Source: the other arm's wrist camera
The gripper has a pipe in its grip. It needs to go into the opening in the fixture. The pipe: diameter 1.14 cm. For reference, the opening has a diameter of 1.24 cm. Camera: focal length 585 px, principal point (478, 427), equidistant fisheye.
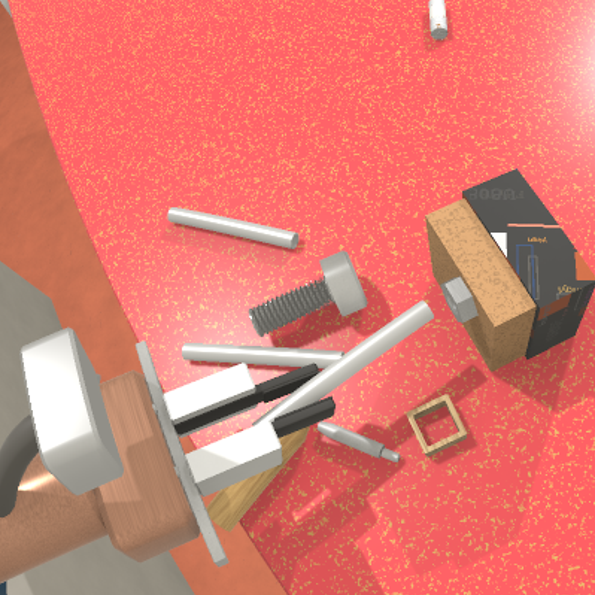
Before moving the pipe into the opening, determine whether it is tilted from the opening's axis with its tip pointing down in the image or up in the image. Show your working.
Tip at (427, 309)
50 mm back along its center line: (350, 364)
If it were straight, that would be at (343, 352)
The difference has a component of 13.3 px down in the image
At about 1.91 px/mm, that's 13.3 / 1.91 = 7.0 mm
Its tail end leans asin(7.0 / 50) = 8° that way, so its tip points up in the image
So: Up
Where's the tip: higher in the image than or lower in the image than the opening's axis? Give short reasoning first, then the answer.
Tip at (427, 309), opening at (451, 303)
Gap along the axis ≈ 12.3 mm
Pushed straight in, it lands at (448, 299)
Its miss has a component of 5.3 px up in the image
Scale that way ≈ 1.87 px/mm
Offset = 5.3 / 1.87 = 2.8 mm
So: Higher
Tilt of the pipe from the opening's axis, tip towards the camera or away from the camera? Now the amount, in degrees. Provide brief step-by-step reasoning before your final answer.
If it were straight, the pipe would be seen about 82° from end-on
It's seen about 78° from end-on
Its tail end leans 82 - 78 = 4° towards the camera, so its tip points away from the camera
So: Away, 4°
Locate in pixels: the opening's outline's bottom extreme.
(456, 313)
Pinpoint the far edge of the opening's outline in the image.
(449, 304)
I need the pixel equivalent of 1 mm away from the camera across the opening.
0.3
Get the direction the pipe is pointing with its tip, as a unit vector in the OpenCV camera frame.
[0.79, -0.59, 0.16]
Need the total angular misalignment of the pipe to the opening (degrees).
9°
